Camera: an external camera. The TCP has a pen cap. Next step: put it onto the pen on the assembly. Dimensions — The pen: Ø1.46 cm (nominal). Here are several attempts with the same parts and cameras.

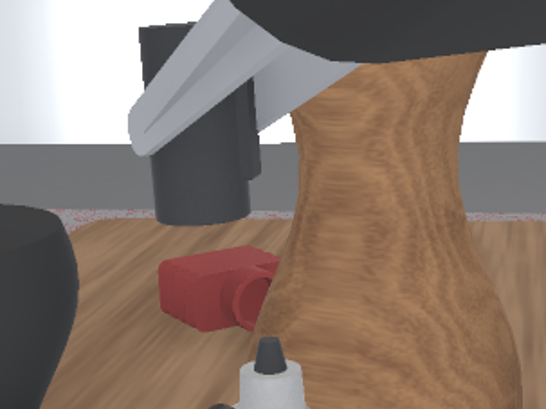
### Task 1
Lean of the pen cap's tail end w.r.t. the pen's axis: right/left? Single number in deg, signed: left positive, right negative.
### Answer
1

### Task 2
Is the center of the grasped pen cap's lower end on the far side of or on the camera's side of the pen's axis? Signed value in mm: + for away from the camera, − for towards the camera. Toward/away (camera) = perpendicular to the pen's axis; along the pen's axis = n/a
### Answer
-11.1

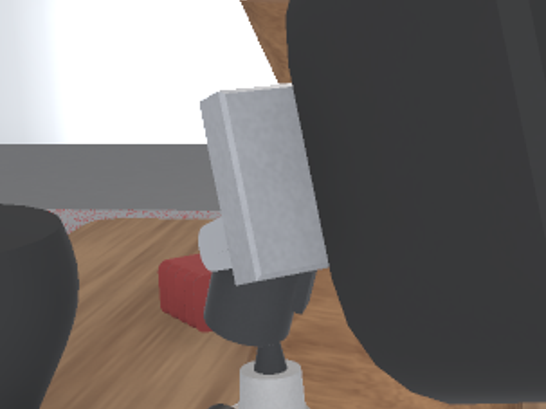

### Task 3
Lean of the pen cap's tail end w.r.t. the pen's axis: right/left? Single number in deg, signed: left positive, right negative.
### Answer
-13

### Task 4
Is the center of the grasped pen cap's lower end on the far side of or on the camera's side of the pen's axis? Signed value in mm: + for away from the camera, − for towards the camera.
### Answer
2.7
